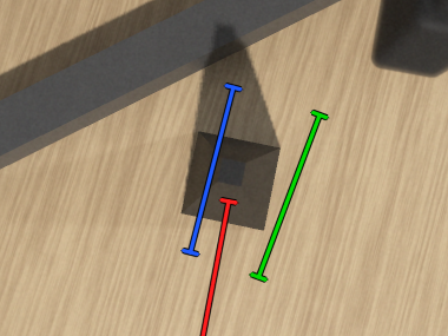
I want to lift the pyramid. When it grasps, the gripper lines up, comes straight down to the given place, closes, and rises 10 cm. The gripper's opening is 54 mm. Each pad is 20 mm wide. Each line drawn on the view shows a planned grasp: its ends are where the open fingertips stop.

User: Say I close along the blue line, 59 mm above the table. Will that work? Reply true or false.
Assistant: true
